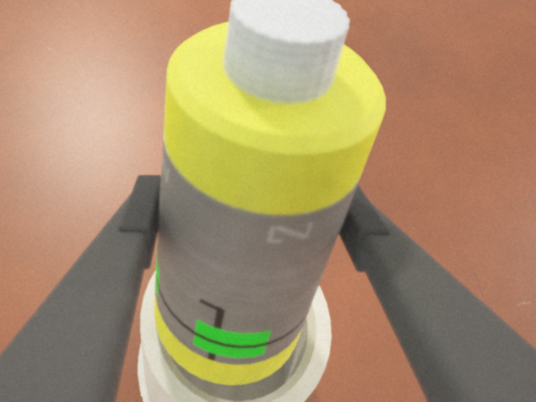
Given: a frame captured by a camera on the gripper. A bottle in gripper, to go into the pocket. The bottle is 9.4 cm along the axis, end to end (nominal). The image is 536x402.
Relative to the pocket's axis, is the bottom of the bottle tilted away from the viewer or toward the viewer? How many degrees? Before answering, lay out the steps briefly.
Bottom at [226, 312]
50 mm back along its center line: [252, 188]
If it were straight, that would be at [248, 221]
The difference has a component of 35.3 px away from the viewer
At about 4.06 px/mm, that's 35.3 / 4.06 = 8.7 mm
Its rear end leans asin(8.7 / 50) = 10° that way, so its bottom points toward the viewer
Answer: 10° toward
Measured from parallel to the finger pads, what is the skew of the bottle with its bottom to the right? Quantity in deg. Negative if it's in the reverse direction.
-5
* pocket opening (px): [236, 316]
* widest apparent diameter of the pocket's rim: 153 px
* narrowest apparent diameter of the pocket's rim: 143 px
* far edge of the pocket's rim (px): [252, 251]
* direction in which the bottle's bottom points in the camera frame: [-0.10, 0.79, 0.60]
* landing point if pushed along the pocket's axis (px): [225, 316]
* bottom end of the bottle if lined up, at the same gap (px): [237, 312]
